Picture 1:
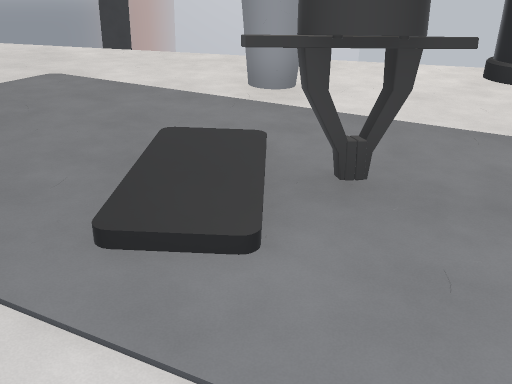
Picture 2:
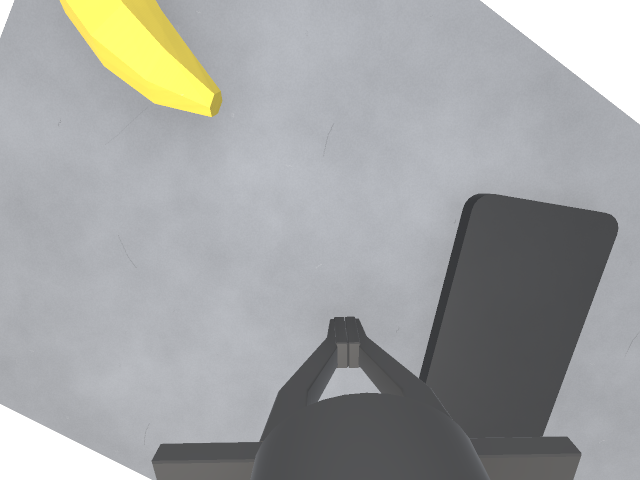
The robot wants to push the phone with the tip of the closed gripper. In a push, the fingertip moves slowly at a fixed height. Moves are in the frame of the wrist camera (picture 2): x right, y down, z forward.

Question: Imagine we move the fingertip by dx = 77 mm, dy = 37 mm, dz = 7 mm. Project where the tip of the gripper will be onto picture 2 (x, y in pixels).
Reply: [481, 390]

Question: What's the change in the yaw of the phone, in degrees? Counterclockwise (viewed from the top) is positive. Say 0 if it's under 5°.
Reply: 28
